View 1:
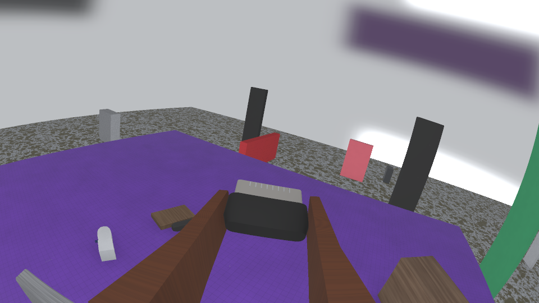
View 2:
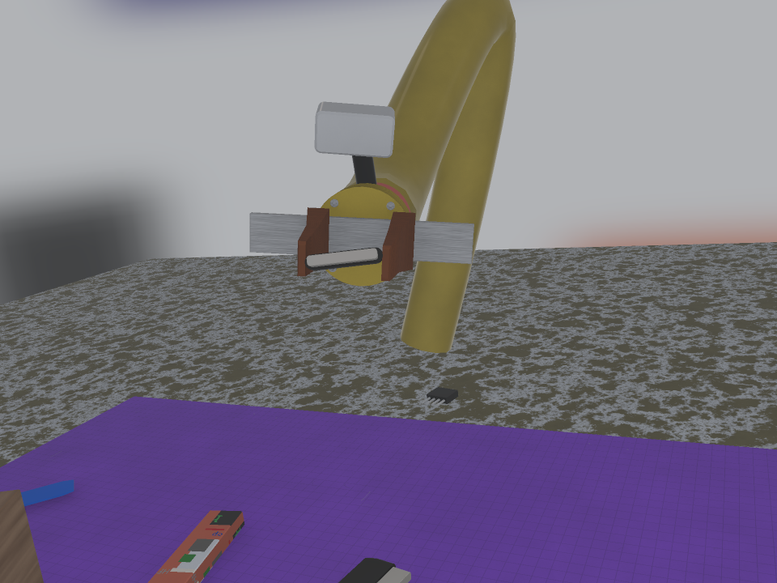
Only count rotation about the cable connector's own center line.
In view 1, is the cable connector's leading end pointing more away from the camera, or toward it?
away

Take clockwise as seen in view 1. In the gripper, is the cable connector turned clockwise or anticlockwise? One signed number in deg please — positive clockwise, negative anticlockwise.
+10
